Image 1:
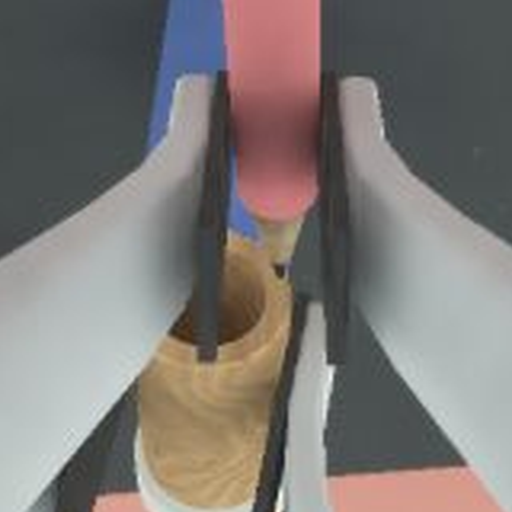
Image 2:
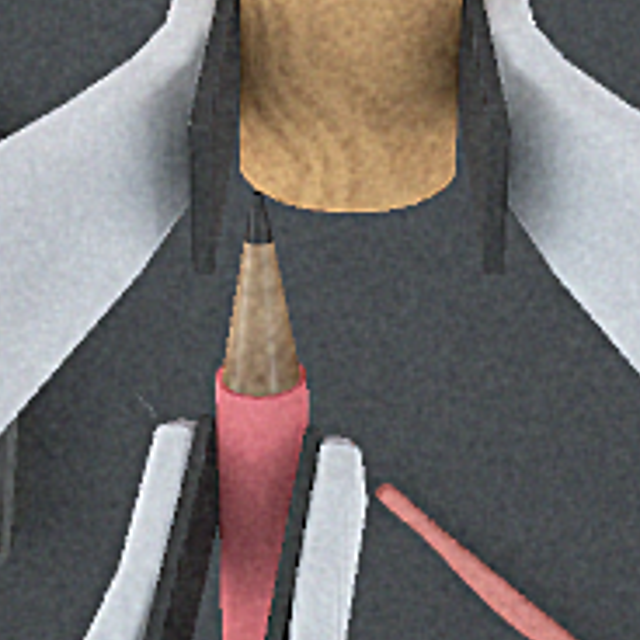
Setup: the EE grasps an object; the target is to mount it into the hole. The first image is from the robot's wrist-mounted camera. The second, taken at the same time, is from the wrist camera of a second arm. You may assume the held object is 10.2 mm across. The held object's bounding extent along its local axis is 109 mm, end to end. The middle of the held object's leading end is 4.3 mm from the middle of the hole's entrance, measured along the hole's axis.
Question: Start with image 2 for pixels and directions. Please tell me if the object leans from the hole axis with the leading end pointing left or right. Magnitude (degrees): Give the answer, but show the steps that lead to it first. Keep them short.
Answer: Leading end at [258, 192]
50 mm back along its center line: [265, 596]
If it were straight, that would be at [257, 582]
The difference has a component of 8.6 px right
At about 8.57 px/mm, that's 8.6 / 8.57 = 1.0 mm
Its back end leans asin(1.0 / 50) = 1° that way, so its leading end points left
So: 1 degree left
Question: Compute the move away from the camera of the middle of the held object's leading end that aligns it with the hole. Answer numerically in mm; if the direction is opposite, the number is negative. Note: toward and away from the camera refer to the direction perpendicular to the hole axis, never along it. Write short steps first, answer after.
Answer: Image 2: leading end at [258, 192], hole at [347, 166]
Image 1: leading end at [280, 275], hole at [208, 295]
Let g be the gap along the axis, d the offset away from image 2's camera, and s the offset to the right in image 2
s ≈ -9.6 mm
In image 2 it looks 3.1 mm out along the axis: 0.91 g - 0.41 d - 0.01 s = 3.1
In image 1 it looks 2.1 mm out along the axis: 0.54 g + 0.81 d + 0.23 s = 2.1
Solving: g = 4.4 mm, d = 2.4 mm
So: -2.4
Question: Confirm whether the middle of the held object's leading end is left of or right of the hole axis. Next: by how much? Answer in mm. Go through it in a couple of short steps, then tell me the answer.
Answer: Leading end at [258, 192], hole at [347, 166]
Gap along the axis ≈ 4.3 mm
Pushed straight in, it lands at [258, 156]
Its miss has a component of 89.6 px left
Scale that way ≈ 9.3 px/mm
Offset = 89.6 / 9.3 = 9.6 mm
So: 9.6 mm left
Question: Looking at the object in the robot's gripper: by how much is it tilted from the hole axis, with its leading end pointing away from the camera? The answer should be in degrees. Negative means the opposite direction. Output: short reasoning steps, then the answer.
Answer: Leading end at [258, 192]
50 mm back along its center line: [265, 596]
If it were straight, that would be at [257, 582]
The difference has a component of 15.5 px toward the camera
At about 5.86 px/mm, that's 15.5 / 5.86 = 2.6 mm
Its back end leans asin(2.6 / 50) = 3° that way, so its leading end points away from the camera
So: 3
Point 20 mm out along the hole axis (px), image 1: [204, 209]
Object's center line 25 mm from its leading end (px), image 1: [277, 170]
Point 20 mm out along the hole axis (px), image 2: [344, 333]
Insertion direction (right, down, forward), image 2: [0.02, -0.96, -0.27]
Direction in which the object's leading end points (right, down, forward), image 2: [0.00, -0.98, -0.22]
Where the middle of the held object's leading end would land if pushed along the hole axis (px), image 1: [280, 293]
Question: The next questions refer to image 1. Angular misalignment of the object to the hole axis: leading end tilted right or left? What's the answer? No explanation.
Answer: Right
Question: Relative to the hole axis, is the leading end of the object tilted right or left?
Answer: Right
